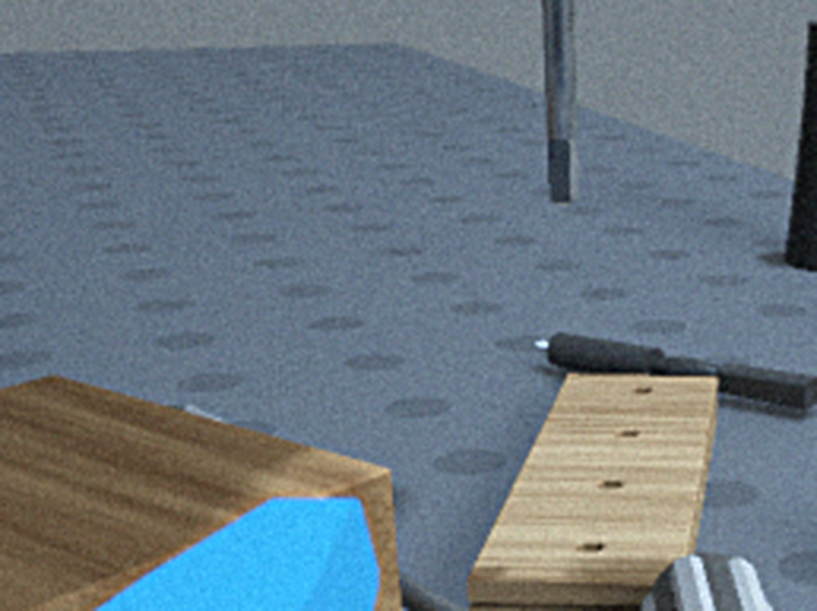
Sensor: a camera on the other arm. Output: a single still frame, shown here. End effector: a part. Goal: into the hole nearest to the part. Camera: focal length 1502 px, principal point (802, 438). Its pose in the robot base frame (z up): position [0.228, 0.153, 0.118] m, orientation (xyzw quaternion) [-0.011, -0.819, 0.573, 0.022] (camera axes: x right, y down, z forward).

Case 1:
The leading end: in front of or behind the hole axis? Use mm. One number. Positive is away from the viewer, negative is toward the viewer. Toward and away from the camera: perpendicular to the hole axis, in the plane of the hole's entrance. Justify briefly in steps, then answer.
Leading end at (564, 201), hole at (589, 546)
Gap along the axis ≈ 61.3 mm
Pushed straight in, it lands at (575, 556)
Its miss has a component of 9.7 px toward the viewer
Scale that way ≈ 2.38 px/mm
Offset = 9.7 / 2.38 = 4.1 mm
So: -4.1

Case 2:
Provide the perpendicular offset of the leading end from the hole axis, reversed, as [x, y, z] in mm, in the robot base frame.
[-1.9, -4.3, 0.0]

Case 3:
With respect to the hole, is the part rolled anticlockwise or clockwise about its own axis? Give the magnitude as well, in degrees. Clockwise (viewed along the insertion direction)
Hard to tell from this view: probably between 19 deg clockwise and 29 deg anticlockwise. I'd look again from closer, or from another side.

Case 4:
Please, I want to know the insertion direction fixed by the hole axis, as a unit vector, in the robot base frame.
[0.00, 0.00, -1.00]

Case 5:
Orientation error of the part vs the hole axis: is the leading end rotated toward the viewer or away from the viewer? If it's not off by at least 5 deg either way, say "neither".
neither

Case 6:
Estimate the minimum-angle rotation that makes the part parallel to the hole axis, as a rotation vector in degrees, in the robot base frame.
[0, 0, 0]
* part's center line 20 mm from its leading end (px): (560, 71)
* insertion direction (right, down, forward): [-0.02, 0.94, 0.34]
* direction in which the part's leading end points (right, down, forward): [-0.02, 0.94, 0.34]
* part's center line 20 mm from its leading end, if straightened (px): (560, 71)
